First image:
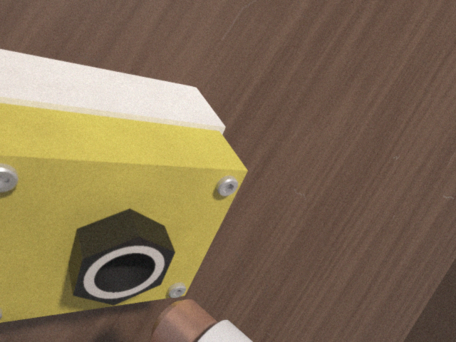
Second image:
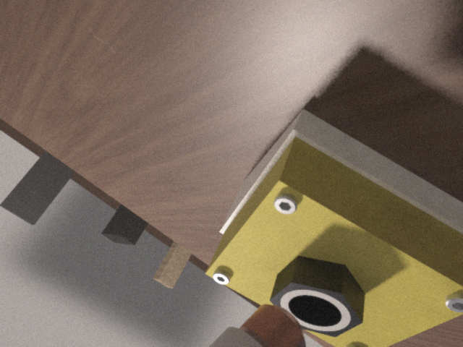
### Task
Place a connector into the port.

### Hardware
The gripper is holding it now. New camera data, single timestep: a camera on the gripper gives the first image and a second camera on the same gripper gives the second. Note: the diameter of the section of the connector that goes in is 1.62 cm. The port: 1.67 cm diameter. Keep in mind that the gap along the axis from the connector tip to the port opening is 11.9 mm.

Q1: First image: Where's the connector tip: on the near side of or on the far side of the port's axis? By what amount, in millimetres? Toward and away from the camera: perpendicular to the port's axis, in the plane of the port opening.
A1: 10 mm to the far side
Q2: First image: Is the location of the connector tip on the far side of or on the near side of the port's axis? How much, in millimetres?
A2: 10 mm to the far side
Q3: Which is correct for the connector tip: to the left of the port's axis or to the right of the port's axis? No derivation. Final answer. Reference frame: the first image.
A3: Right
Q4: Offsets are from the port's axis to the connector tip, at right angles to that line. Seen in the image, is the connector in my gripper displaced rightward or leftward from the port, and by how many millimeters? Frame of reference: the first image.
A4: Rightward, 7 mm
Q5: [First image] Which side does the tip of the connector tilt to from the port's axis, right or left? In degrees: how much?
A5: 24° left
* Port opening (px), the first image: [125, 273]
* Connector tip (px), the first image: [167, 318]
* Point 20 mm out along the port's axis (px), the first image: [144, 340]
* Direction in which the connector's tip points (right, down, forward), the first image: [-0.74, -0.46, 0.48]
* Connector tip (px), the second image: [286, 322]
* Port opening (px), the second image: [314, 311]
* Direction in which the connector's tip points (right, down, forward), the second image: [0.68, -0.47, 0.56]
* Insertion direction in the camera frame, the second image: [0.32, -0.62, 0.72]
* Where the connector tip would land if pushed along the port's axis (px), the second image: [295, 286]
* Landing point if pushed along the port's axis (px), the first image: [156, 283]
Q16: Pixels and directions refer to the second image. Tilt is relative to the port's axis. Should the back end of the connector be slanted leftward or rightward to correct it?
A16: It should be slanted rightward.
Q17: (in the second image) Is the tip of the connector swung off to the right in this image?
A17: Yes.
